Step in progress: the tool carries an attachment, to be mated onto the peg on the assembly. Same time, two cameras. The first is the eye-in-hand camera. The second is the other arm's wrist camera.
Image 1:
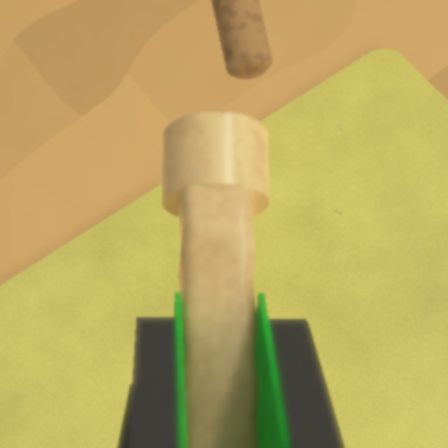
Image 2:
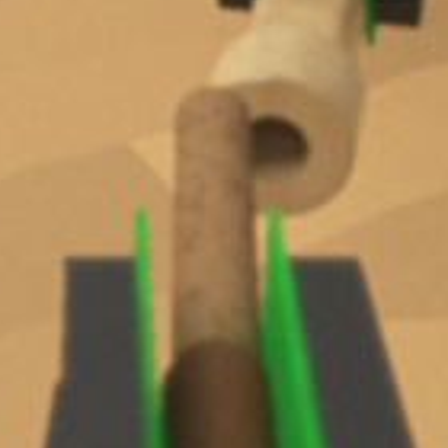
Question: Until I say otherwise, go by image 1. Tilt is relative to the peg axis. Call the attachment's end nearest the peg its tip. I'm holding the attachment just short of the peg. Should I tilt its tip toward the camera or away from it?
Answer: Toward the camera.
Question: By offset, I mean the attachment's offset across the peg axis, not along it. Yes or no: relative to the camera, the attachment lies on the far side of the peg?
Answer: Yes
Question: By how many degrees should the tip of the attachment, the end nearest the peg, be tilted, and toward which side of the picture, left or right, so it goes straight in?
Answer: 10° to the left
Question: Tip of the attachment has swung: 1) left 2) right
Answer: 2
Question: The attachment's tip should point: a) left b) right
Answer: a
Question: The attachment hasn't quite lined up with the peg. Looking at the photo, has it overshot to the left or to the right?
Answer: It has overshot to the left.
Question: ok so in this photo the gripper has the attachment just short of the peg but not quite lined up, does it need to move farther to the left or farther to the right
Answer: farther to the right
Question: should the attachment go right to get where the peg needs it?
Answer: yes
